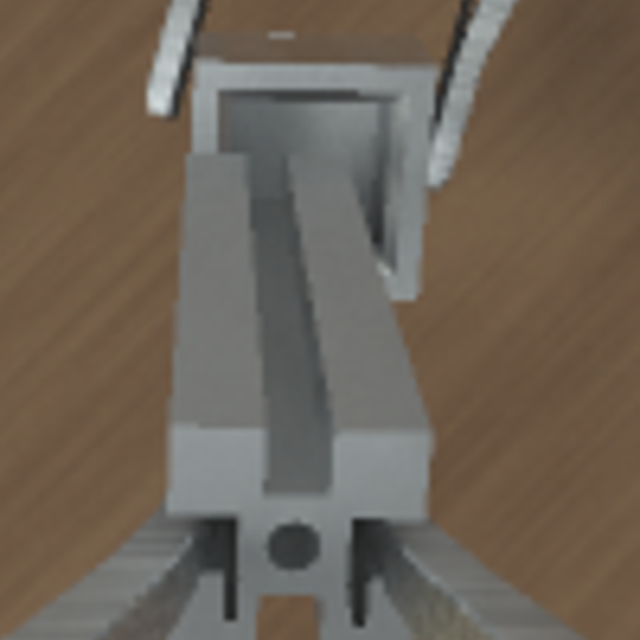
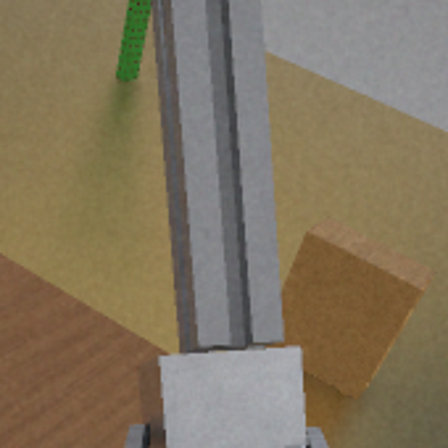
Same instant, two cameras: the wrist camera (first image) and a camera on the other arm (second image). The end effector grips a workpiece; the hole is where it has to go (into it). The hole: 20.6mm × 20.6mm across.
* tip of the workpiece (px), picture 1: (262, 230)
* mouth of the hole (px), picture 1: (308, 184)
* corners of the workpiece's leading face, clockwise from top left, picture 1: (187, 152), (344, 155), (334, 306), (183, 302)
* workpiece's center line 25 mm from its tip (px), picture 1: (268, 290)
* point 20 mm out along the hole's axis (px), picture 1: (317, 225)
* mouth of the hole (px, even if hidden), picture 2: (212, 357)
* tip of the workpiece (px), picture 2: (229, 348)
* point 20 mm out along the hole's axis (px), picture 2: (205, 268)
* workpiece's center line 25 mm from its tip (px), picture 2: (221, 241)
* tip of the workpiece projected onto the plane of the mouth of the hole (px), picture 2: (230, 357)
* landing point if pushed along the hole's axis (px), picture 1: (261, 226)
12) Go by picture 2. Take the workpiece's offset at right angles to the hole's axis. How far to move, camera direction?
7.0 mm toward the camera.
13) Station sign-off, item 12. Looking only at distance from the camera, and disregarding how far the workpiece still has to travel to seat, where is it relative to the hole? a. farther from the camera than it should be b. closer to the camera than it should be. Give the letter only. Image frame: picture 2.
a
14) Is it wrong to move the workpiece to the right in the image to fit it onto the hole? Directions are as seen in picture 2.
Yes
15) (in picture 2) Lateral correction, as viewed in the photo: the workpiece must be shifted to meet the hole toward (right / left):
Left
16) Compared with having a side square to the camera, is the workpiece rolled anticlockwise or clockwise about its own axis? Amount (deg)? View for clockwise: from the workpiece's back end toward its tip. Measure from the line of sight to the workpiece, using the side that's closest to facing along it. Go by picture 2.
17 degrees anticlockwise
